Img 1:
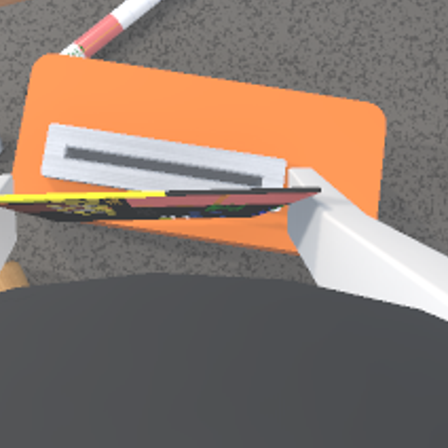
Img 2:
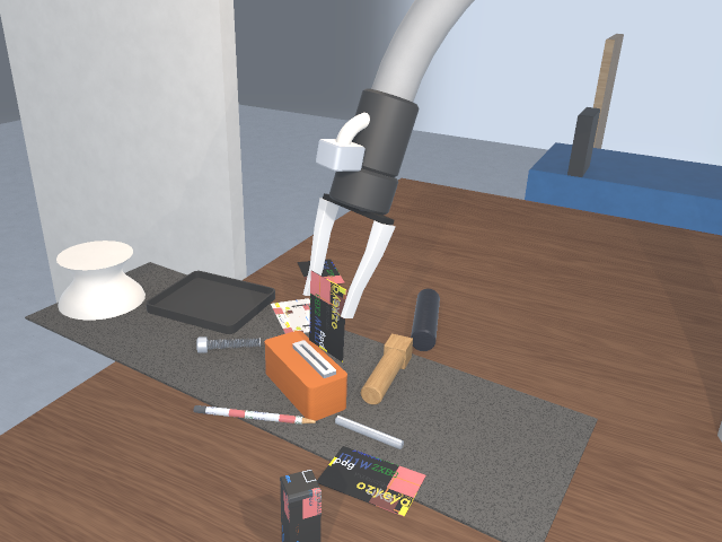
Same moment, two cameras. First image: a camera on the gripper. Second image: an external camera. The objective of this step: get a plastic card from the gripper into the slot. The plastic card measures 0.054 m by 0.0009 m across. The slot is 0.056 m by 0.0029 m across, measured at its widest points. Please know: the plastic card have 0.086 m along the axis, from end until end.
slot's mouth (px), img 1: (164, 167)
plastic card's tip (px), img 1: (156, 218)
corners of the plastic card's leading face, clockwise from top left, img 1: (63, 218), (249, 213), (249, 217), (63, 222)
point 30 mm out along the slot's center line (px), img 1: (168, 152)
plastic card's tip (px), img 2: (325, 351)
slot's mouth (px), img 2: (313, 356)
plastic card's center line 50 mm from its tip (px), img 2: (327, 310)
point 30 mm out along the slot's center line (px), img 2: (313, 332)
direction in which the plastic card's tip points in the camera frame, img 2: [-0.06, 0.89, 0.45]
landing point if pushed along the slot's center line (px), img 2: (325, 352)
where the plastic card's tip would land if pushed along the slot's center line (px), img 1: (156, 218)
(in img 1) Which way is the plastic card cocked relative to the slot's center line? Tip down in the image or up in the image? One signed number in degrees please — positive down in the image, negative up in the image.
0
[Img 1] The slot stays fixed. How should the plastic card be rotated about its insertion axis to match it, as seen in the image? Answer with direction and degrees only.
clockwise 10 degrees
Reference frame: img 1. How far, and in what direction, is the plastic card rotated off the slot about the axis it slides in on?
10 degrees counterclockwise
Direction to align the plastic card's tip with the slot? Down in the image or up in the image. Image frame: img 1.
up
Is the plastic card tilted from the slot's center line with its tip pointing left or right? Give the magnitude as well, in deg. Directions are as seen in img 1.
right, 2°
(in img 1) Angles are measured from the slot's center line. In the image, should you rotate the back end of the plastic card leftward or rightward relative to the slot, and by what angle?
Rightward, 2°
